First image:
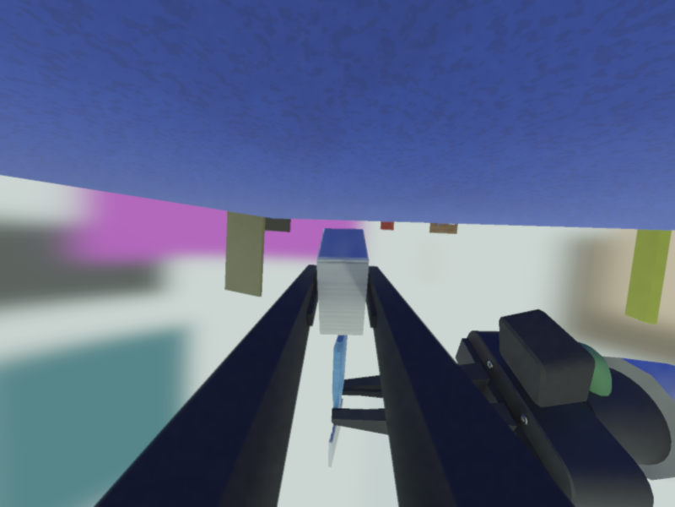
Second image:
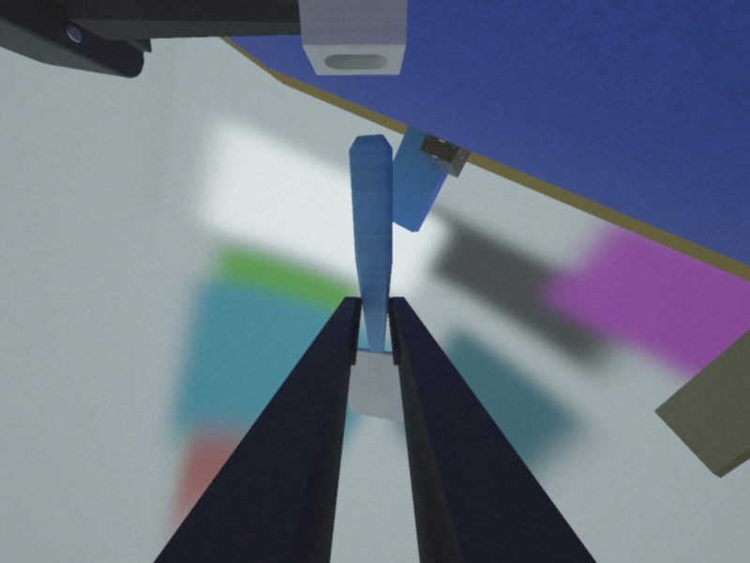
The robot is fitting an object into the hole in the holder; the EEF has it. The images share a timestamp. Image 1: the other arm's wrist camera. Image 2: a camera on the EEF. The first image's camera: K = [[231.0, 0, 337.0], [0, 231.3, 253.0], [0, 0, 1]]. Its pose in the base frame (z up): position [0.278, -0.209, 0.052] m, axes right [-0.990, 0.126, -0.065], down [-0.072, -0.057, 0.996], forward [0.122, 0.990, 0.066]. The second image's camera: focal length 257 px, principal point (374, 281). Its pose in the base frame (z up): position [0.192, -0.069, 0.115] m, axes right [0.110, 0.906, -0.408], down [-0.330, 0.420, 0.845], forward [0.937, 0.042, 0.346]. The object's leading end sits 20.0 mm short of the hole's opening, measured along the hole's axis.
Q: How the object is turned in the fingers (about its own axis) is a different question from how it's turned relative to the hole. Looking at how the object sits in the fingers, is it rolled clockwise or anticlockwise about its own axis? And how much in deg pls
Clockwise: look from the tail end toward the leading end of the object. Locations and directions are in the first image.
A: anticlockwise, 14°
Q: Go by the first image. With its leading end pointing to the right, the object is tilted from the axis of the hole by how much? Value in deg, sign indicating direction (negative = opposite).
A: 1
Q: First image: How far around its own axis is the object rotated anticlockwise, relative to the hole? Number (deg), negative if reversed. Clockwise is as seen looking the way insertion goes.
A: 14
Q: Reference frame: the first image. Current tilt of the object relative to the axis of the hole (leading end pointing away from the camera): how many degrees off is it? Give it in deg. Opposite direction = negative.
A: -1
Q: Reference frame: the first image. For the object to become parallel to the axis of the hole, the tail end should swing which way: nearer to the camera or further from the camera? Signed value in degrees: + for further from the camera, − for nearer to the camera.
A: -1
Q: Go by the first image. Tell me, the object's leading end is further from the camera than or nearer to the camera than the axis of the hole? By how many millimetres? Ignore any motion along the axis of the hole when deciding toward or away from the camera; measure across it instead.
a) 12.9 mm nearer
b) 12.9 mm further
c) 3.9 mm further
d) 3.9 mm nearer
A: c
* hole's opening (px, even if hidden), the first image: (341, 312)
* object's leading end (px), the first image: (341, 335)
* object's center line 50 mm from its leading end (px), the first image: (338, 389)
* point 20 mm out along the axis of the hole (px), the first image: (341, 341)
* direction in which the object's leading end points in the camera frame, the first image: [0.03, -0.87, -0.49]
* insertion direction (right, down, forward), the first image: [0.01, -0.88, -0.47]
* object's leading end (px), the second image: (370, 135)
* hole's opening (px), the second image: (356, 62)
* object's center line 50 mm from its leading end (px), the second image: (374, 276)
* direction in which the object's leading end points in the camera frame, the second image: [-0.03, -0.93, -0.36]
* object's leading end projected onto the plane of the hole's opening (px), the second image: (369, 62)
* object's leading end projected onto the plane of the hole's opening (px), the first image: (341, 307)
